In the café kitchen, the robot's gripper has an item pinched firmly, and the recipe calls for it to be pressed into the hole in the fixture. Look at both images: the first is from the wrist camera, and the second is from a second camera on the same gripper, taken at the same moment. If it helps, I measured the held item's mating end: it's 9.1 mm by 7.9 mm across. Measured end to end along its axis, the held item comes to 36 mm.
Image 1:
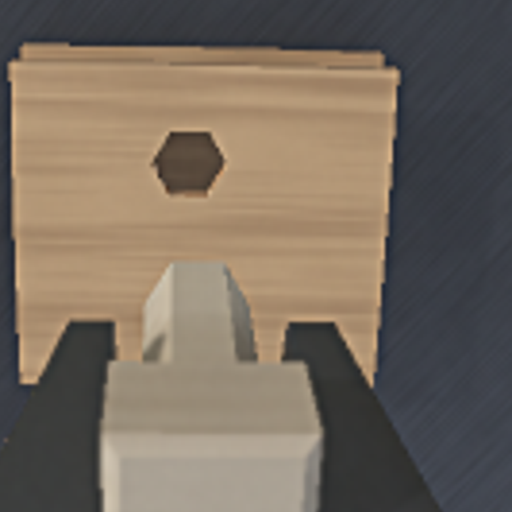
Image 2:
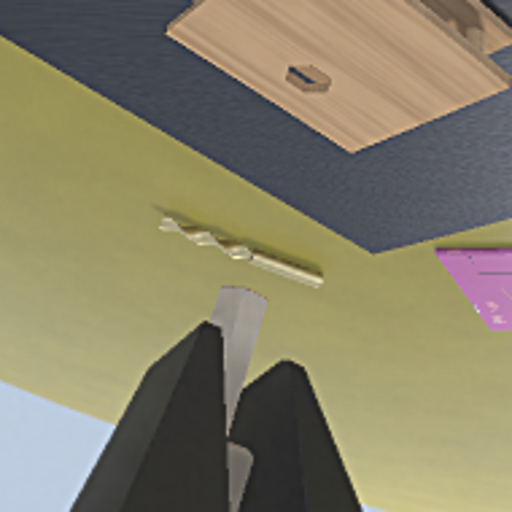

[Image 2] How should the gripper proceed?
It's lined up and straight, so slide it straight in.
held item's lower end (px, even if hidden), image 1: (197, 302)
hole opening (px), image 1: (189, 164)
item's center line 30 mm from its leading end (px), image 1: (207, 485)
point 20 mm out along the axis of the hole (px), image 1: (192, 216)
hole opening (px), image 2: (308, 79)
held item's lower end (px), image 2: (244, 295)
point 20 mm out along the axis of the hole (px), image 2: (281, 170)
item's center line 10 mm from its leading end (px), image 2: (226, 351)
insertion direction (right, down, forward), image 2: [0.28, -0.83, 0.48]
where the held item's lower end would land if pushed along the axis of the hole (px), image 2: (308, 79)
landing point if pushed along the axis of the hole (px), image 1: (189, 164)
